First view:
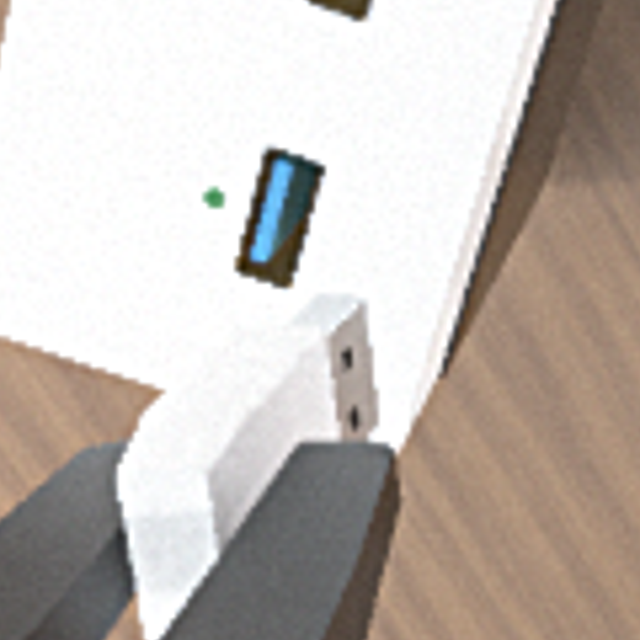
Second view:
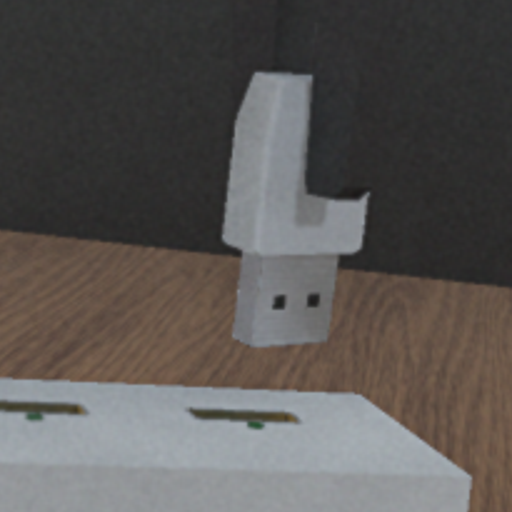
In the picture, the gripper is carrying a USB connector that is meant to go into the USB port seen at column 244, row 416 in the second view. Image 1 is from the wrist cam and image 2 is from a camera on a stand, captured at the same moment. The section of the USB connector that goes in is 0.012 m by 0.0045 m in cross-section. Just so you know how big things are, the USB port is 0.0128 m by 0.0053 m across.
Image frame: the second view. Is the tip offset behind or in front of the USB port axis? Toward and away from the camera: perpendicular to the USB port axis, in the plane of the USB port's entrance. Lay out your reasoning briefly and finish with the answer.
The second view: tip at (280, 340), USB port at (244, 416)
The first view: tip at (348, 359), USB port at (278, 219)
Let g be the gap along the axis, d the offset away from the second view's camera, and s the offset to the right in the second view
s ≈ 3.5 mm
In the second view it looks 9.8 mm out along the axis: 0.98 g + 0.22 d = 9.8
In the first view it looks 11.6 mm across the axis (right is positive): 1.0 d + 0.09 s = 11.6
Solving: g = 7.5 mm, d = 11.3 mm
=> behind
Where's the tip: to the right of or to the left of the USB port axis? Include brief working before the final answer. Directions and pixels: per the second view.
Tip at (280, 340), USB port at (244, 416)
Gap along the axis ≈ 7.5 mm
Pushed straight in, it lands at (274, 399)
Its miss has a component of 28.3 px to the right
Scale that way ≈ 8.13 px/mm
Offset = 28.3 / 8.13 = 3.5 mm
=> right
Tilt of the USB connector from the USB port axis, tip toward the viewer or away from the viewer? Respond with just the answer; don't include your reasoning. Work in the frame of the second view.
away
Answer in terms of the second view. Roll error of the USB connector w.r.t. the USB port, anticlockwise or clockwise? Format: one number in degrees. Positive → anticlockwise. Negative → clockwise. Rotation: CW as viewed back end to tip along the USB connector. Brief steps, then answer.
Across its tip, its midline runs from (241, 343) to (317, 337)
Matched to the USB port, that would run from (234, 338) to (325, 342)
So it's rolled about 21° anticlockwise
=> +21
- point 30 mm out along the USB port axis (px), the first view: (147, 377)
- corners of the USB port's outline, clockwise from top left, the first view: (265, 142), (327, 164), (291, 292), (231, 272)
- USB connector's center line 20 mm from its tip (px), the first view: (252, 469)
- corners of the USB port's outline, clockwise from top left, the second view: (187, 408), (289, 412), (301, 423), (197, 419)
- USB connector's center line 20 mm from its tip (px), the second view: (299, 184)
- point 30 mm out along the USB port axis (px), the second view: (269, 167)
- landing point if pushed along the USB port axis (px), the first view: (373, 321)
